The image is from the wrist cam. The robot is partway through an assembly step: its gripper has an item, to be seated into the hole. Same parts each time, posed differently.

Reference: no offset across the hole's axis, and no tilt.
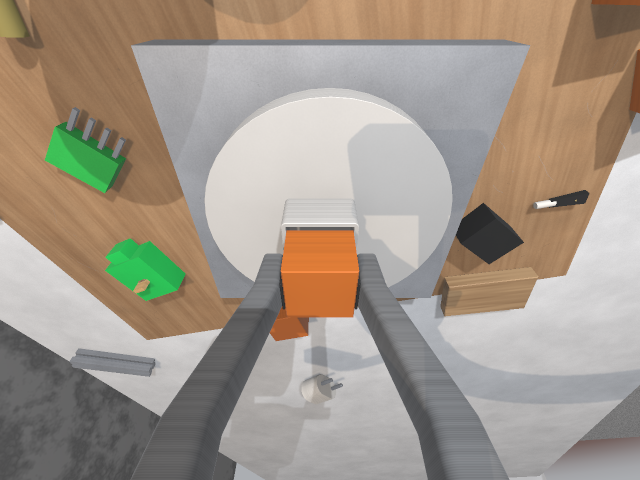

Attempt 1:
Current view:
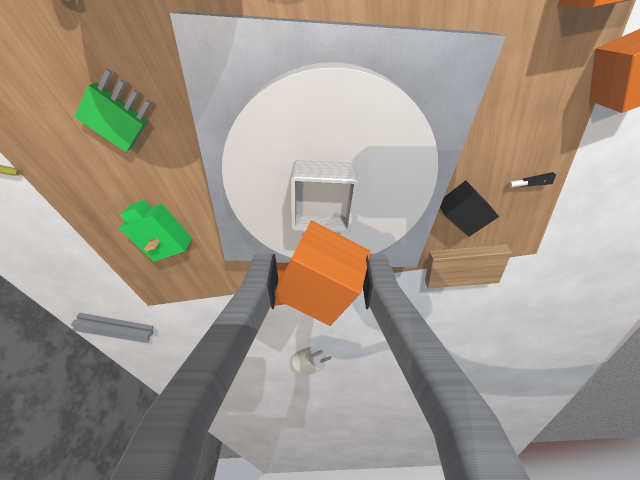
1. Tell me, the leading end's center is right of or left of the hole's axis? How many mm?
Right, 2.4 mm

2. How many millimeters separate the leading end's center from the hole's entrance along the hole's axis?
34.9 mm

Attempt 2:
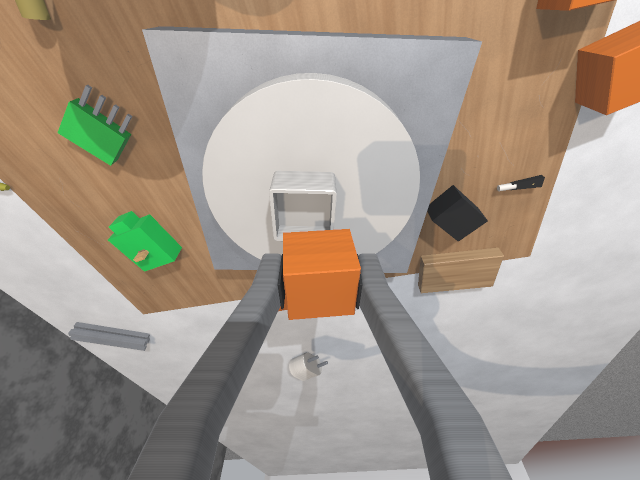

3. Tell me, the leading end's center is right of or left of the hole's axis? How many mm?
Right, 8.3 mm

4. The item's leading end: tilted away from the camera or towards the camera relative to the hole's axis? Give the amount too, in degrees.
0°

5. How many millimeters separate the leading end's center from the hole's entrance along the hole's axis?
29.8 mm

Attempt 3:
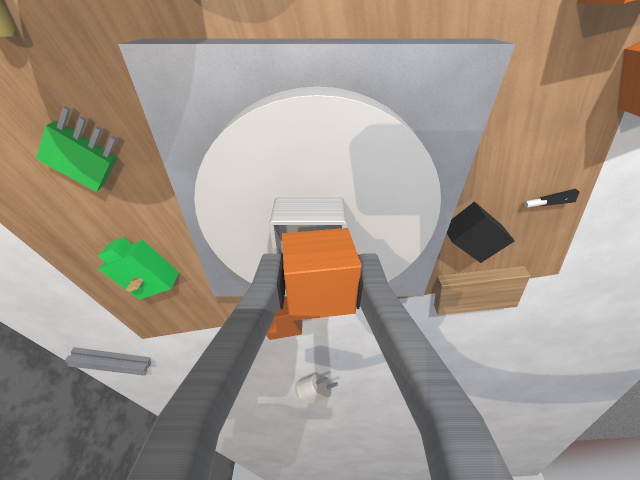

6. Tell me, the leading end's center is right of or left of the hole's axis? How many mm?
Right, 3.6 mm

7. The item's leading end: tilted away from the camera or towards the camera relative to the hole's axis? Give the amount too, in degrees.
Away, 2°

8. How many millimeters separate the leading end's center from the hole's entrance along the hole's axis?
2.6 mm

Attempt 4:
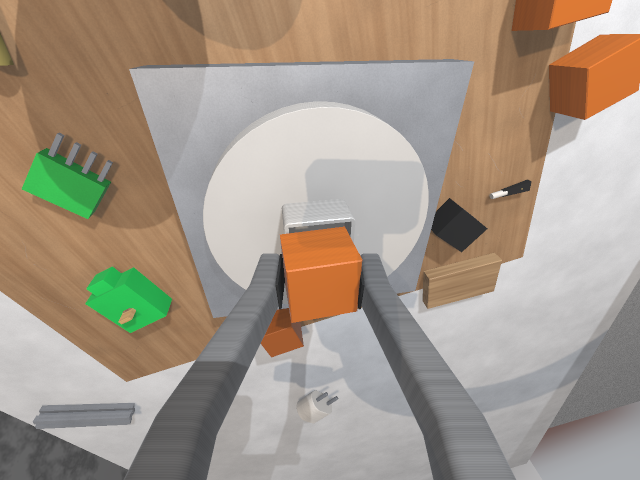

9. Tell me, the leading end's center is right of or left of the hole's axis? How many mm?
Left, 4.6 mm

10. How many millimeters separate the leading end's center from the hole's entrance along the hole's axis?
9.6 mm

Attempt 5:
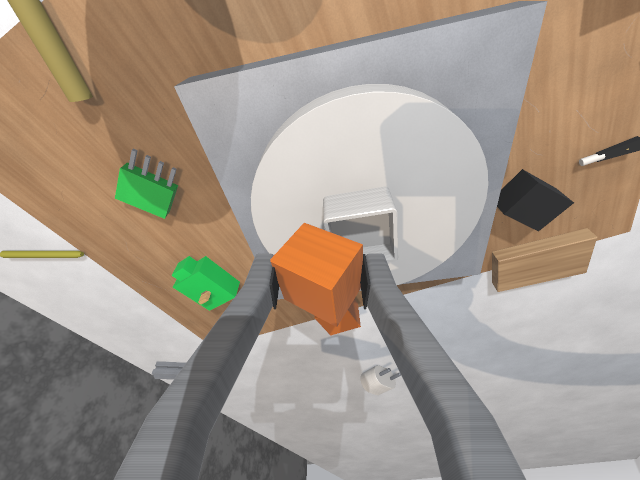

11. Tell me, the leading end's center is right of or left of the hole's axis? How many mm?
Left, 15.2 mm

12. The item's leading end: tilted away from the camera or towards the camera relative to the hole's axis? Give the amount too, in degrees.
Towards, 4°

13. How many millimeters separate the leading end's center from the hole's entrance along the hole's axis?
12.4 mm

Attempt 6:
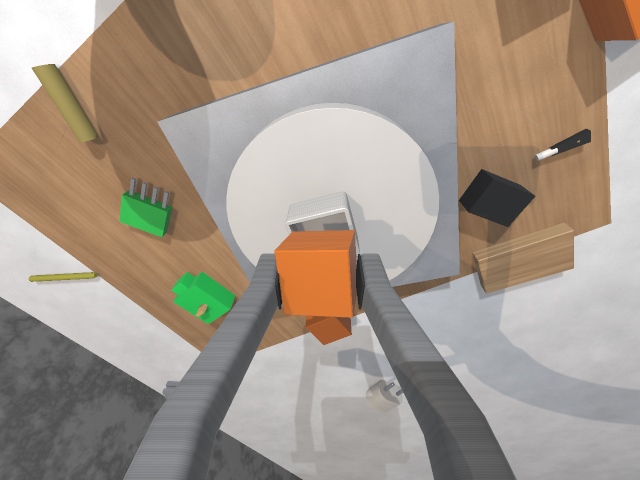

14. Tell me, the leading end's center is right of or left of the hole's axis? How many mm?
Right, 1.2 mm

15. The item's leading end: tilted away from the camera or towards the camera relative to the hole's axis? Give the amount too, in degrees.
Away, 14°

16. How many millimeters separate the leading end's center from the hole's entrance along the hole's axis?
24.1 mm

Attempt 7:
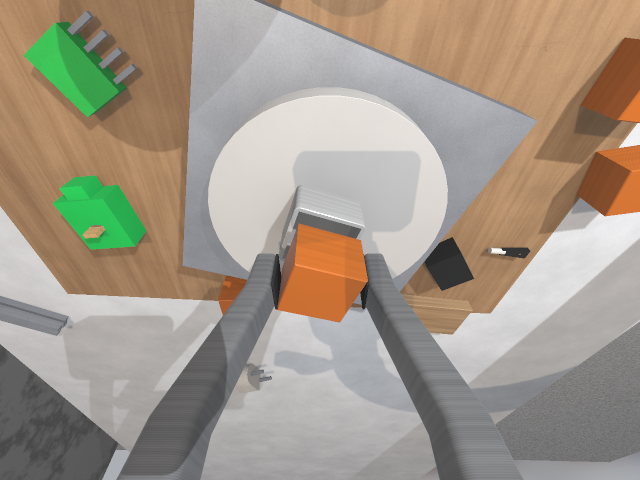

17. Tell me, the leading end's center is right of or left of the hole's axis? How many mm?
Left, 0.2 mm

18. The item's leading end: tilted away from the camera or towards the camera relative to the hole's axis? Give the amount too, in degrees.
0°

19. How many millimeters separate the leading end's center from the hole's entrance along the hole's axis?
7.1 mm
